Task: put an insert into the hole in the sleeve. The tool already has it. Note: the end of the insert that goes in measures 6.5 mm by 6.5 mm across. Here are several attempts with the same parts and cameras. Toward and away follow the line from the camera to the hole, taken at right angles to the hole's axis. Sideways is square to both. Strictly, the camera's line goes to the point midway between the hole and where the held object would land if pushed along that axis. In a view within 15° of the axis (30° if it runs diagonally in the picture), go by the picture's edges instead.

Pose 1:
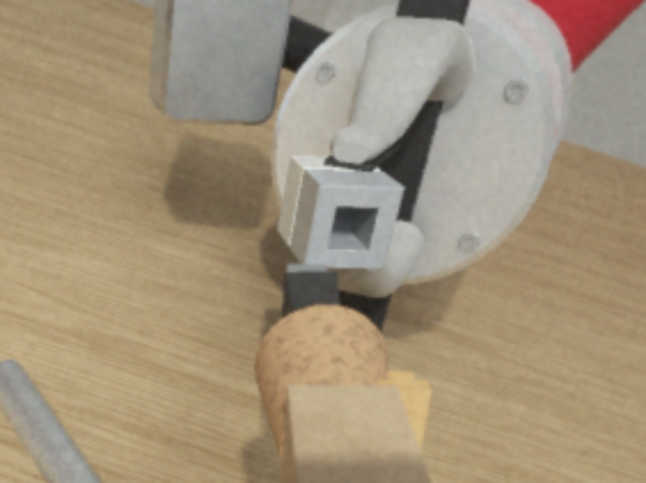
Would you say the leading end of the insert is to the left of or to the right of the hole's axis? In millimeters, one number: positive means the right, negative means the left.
-7.3
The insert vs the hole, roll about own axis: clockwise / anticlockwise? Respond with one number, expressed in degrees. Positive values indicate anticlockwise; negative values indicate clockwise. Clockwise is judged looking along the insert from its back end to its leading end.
6
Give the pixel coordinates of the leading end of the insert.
(304, 281)

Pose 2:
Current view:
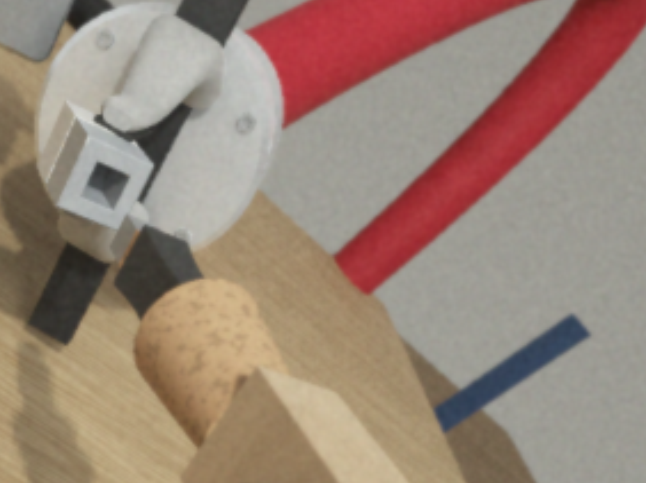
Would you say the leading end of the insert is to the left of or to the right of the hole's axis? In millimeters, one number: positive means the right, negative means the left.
-0.3
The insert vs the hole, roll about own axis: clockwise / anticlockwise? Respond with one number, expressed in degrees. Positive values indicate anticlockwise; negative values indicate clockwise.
0
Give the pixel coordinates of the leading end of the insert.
(133, 236)

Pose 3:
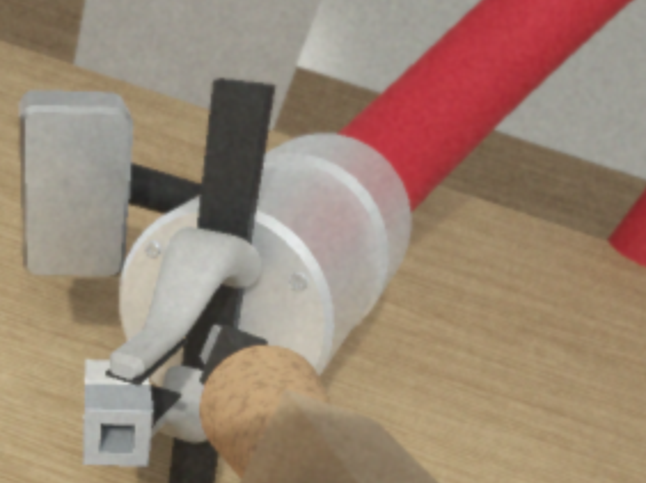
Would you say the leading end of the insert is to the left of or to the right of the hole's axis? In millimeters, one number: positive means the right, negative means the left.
23.9
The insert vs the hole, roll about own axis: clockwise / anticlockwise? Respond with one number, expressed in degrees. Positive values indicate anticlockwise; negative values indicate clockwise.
-18
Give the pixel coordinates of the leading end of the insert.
(222, 345)

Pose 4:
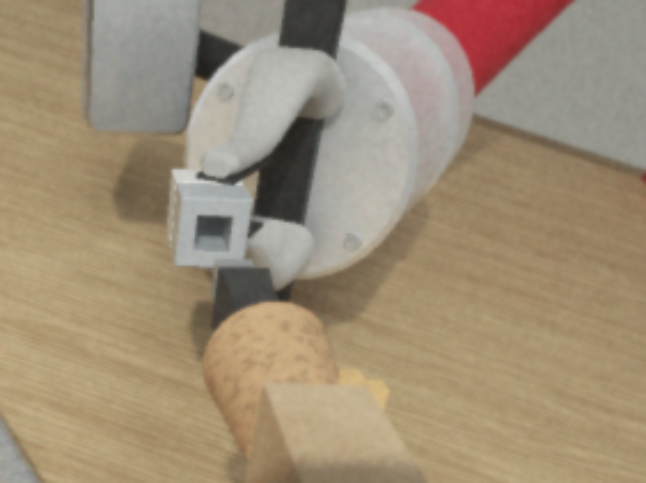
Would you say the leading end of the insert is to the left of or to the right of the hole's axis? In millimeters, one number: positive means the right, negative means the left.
0.0
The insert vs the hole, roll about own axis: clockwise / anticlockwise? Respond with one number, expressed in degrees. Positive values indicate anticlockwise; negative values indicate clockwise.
0
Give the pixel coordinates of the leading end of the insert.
(230, 275)
